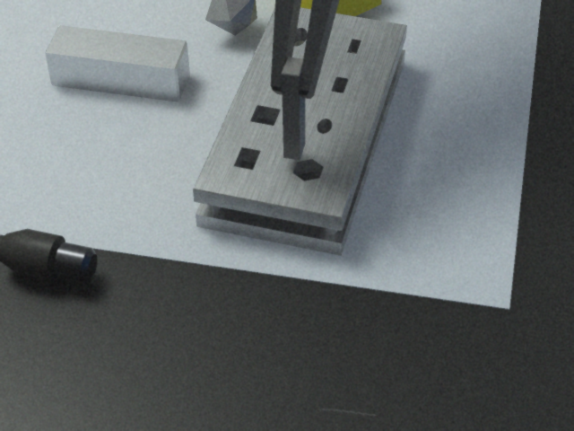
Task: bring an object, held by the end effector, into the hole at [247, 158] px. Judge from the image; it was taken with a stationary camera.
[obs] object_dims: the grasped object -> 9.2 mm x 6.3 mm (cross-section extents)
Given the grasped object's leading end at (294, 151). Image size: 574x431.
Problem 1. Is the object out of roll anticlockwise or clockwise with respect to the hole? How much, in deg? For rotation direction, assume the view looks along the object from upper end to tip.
3 deg anticlockwise

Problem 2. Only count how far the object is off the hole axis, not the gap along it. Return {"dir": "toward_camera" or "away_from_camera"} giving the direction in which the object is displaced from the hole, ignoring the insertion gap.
{"dir": "toward_camera"}

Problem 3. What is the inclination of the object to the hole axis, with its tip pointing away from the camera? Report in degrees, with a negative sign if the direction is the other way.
0
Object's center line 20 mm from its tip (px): (293, 111)
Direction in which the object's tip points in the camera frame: [0.02, 0.67, 0.74]
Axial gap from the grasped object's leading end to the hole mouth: 4.4 mm
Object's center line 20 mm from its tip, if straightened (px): (293, 111)
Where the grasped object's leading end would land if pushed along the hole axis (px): (294, 159)
